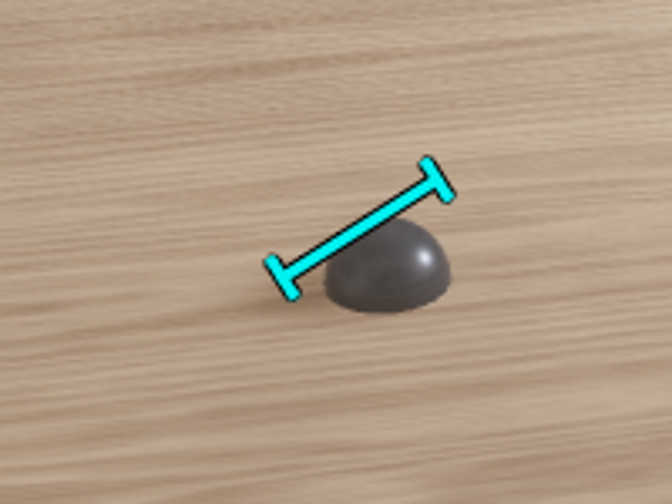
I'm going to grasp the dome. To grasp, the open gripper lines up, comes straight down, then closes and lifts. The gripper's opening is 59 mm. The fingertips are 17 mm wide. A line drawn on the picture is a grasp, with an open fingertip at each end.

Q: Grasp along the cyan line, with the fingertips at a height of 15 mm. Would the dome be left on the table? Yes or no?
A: Yes
